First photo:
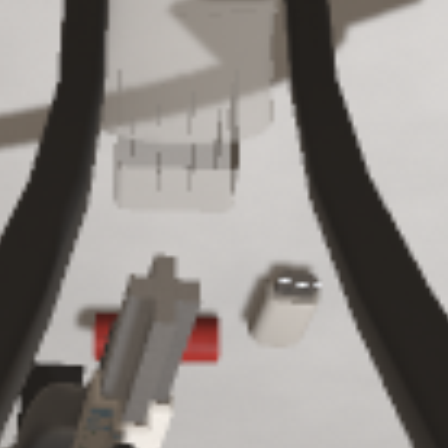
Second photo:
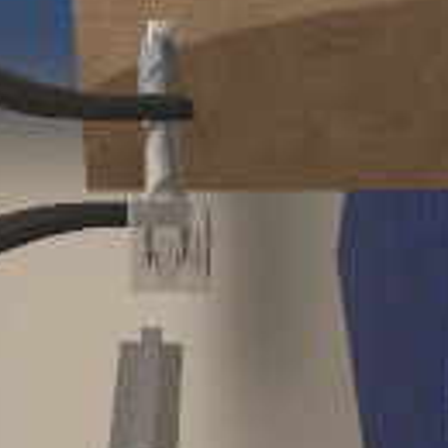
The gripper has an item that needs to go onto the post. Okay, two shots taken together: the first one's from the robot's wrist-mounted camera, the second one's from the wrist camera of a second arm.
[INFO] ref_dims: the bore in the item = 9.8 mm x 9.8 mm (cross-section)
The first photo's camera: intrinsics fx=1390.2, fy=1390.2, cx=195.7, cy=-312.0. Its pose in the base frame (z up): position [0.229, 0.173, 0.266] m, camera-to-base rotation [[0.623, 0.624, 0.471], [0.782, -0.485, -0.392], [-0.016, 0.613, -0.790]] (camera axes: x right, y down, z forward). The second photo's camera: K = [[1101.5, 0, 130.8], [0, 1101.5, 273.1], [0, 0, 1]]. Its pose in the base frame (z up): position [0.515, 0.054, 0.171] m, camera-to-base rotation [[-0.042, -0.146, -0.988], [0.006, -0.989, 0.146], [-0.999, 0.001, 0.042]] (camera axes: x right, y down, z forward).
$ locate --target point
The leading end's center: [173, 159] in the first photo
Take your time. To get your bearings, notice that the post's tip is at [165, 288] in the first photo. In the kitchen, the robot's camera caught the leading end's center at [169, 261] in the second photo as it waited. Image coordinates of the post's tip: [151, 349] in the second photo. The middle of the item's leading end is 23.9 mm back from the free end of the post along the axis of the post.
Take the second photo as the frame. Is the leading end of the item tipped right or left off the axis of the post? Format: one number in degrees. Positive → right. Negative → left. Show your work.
Leading end at [169, 261]
50 mm back along its center line: [160, 121]
If it were straight, that would be at [180, 97]
The difference has a component of 18.1 px left
At about 5.04 px/mm, that's 18.1 / 5.04 = 3.6 mm
Its back end leans asin(3.6 / 50) = 4° that way, so its leading end points right
So: 4
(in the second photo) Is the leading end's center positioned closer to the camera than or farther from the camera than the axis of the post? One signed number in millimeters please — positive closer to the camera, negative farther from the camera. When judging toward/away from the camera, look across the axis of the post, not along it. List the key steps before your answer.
The second photo: leading end at [169, 261], post at [151, 349]
The first photo: leading end at [173, 159], post at [165, 288]
Let g be the gap along the axis, d the offset away from the second photo's camera, and s the offset to the right in the second photo
s ≈ 1.8 mm
In the second photo it looks 14.6 mm out along the axis: 0.71 g - 0.71 d + 0.01 s = 14.6
In the first photo it looks -3.6 mm across the axis (right is positive): -0.95 d - 0.32 s = -3.6
Solving: g = 23.7 mm, d = 3.2 mm
So: -3.2
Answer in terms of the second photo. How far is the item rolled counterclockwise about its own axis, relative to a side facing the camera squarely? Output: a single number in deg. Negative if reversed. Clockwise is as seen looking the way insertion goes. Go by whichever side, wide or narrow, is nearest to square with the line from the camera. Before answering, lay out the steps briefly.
Across its leading end, its midline runs from [129, 261] to [210, 261]
Square to the camera, that would run from [129, 263] to [210, 258]
So it's rolled about 4° counterclockwise
So: 4
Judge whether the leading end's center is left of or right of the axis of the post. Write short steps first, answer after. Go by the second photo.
Leading end at [169, 261], post at [151, 349]
Gap along the axis ≈ 23.9 mm
Pushed straight on, it lands at [162, 366]
Its miss has a component of 12.4 px right
Scale that way ≈ 6.87 px/mm
Offset = 12.4 / 6.87 = 1.8 mm
So: Right
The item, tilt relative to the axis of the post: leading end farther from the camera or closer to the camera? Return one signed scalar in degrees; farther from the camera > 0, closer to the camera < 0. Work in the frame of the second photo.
-7
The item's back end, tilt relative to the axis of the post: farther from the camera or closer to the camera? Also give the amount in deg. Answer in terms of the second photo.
Farther, 7°
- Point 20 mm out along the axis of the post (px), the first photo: [195, 194]
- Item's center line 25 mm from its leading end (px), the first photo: [189, 28]
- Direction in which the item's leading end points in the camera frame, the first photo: [-0.08, 0.76, 0.64]
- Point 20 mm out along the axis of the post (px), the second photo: [158, 260]
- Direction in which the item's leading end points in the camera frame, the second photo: [0.01, 0.57, -0.82]
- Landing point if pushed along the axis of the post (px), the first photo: [139, 273]
